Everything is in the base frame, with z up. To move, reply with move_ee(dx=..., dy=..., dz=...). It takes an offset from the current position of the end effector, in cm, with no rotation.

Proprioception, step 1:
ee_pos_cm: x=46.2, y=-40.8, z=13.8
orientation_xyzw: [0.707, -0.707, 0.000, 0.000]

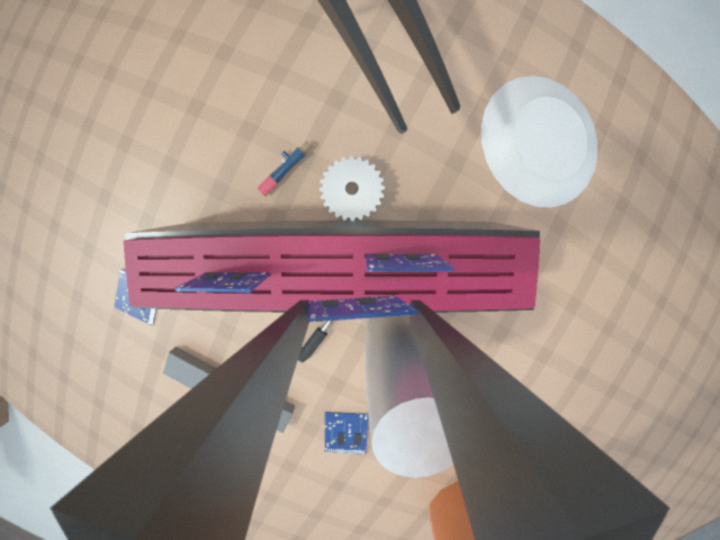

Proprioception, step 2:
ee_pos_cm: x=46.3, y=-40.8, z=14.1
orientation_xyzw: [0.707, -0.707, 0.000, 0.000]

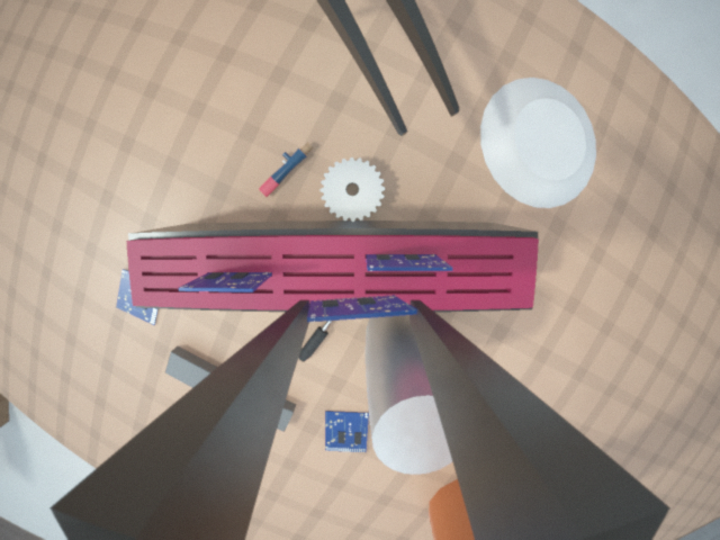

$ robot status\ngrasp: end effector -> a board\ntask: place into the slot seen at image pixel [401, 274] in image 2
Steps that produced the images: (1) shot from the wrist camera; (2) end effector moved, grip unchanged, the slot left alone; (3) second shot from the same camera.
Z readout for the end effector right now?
14.1
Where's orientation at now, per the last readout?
[0.707, -0.707, 0.000, 0.000]
